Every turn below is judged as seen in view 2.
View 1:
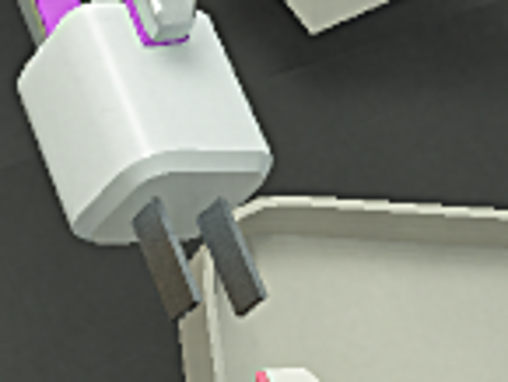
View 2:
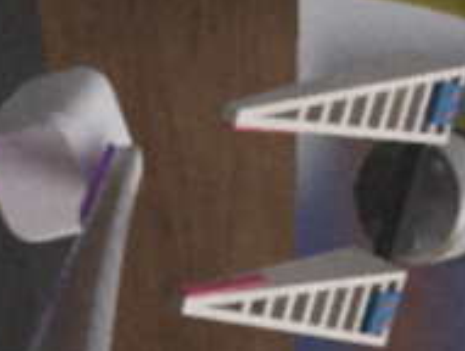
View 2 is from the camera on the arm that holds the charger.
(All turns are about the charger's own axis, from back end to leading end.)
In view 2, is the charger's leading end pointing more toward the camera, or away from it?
Away
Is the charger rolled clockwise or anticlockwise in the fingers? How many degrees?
16° anticlockwise
